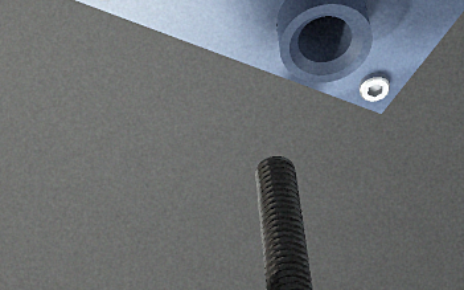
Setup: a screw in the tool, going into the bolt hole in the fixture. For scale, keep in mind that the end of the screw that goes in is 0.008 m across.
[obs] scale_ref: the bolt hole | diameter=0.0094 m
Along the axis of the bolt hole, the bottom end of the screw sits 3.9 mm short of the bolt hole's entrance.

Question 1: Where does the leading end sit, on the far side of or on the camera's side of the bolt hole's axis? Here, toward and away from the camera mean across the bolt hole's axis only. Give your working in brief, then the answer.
Leading end at (275, 170), bolt hole at (325, 45)
Gap along the axis ≈ 3.9 mm
Pushed straight in, it lands at (273, 156)
Its miss has a component of 101.2 px away from the camera
Scale that way ≈ 4.18 px/mm
Offset = 101.2 / 4.18 = 24.2 mm
=> Far side

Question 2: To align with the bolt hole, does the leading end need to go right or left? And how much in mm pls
Right, 12.1 mm

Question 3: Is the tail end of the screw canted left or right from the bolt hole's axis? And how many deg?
Right, 1 degree

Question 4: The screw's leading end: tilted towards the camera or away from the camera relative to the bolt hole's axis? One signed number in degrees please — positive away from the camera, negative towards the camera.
5

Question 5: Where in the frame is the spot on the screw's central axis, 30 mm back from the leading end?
(289, 283)

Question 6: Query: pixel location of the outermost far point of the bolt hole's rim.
(327, 67)

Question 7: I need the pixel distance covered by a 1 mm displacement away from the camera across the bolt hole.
4.8

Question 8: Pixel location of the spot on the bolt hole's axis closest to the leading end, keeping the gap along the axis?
(328, 59)
